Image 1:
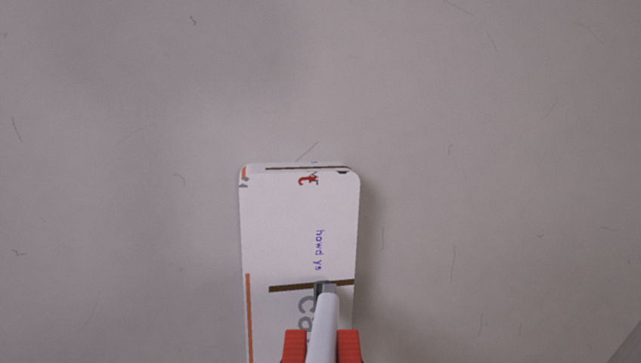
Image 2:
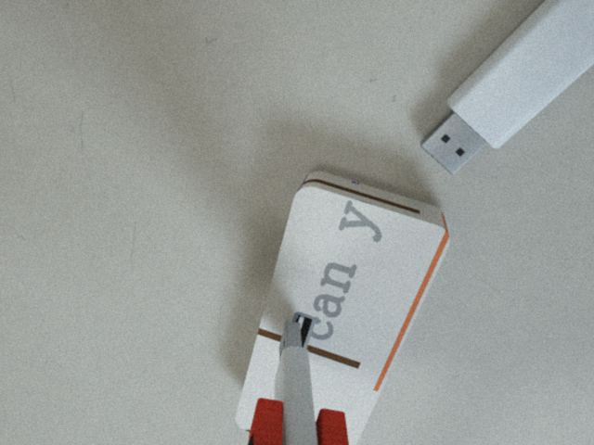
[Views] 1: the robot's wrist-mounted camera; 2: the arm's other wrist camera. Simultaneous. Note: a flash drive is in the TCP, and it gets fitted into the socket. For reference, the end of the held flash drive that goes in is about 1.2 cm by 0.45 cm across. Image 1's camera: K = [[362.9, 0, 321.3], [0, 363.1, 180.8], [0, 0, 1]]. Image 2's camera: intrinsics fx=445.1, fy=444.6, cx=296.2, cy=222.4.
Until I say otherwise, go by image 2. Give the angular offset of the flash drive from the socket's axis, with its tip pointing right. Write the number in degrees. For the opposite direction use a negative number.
-16
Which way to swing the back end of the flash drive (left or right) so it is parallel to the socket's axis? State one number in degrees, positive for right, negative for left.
-16
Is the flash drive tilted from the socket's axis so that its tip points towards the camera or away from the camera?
towards
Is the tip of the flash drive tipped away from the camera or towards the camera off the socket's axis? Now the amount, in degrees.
5° towards
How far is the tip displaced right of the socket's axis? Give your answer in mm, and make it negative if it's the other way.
-3.0
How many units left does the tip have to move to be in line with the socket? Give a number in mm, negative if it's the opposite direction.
-3.0
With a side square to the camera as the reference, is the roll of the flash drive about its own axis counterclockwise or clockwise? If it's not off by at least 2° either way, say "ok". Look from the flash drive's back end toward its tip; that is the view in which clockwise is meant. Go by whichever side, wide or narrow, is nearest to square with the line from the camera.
clockwise
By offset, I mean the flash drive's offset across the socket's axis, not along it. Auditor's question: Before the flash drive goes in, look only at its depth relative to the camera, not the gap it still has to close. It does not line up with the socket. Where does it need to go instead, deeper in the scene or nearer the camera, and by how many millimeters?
Nearer the camera, 0.9 mm
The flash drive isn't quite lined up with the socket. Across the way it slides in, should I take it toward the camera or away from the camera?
toward
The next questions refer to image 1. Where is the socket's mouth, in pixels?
[322, 296]
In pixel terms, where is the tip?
[330, 297]
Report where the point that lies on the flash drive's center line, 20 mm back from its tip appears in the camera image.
[326, 327]
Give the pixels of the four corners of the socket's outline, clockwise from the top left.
[316, 283], [328, 282], [327, 308], [316, 309]
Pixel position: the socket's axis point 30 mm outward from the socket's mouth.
[339, 351]
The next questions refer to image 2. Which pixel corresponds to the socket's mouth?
[300, 331]
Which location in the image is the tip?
[289, 335]
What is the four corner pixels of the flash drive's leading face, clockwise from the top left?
[285, 320], [300, 322], [292, 348], [278, 347]
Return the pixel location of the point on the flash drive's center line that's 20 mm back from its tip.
[292, 389]
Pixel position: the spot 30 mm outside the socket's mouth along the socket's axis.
[277, 404]
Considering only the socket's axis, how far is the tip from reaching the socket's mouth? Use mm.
2.3 mm
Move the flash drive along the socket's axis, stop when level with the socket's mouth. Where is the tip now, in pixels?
[290, 330]
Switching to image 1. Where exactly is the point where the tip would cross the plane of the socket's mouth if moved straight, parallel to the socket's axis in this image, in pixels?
[329, 293]
